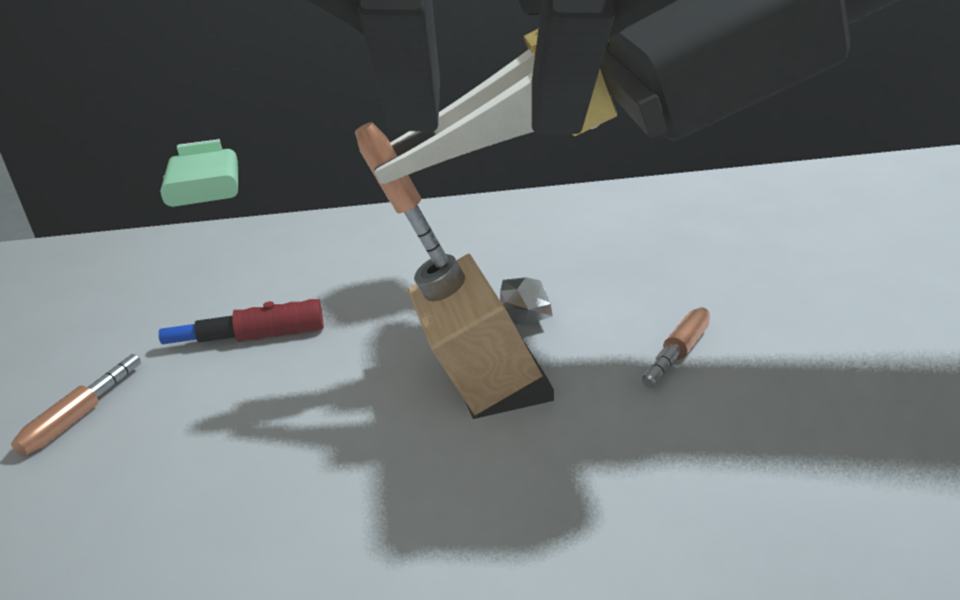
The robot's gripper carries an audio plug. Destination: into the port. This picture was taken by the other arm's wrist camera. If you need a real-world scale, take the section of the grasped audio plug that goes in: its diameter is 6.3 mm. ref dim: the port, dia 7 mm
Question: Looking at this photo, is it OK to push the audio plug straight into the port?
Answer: No. Swing the audio plug's rear end 4° toward the camera, pivoting on its leading end. Shift the audio plug 4 mm left and 1 mm away from the camera. Then guide it straight in.
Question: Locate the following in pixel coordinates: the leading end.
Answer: x=443, y=264
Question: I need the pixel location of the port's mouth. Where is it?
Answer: x=434, y=268
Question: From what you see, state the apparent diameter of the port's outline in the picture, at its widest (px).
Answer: 16
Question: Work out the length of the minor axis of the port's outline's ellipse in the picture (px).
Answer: 8
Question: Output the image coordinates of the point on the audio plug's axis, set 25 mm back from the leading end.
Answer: x=414, y=215
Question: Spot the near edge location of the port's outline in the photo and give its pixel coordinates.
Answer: x=436, y=271
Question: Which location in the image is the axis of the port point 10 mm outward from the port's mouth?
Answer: x=423, y=250
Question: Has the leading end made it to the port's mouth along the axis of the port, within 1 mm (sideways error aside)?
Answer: Yes
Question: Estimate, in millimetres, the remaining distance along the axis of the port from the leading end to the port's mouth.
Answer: 0 mm
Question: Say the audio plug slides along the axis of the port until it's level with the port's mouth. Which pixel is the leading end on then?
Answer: x=443, y=265
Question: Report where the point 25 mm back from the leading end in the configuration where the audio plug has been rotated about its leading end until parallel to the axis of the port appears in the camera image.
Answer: x=415, y=217
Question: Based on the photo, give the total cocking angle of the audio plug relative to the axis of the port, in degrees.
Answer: 4
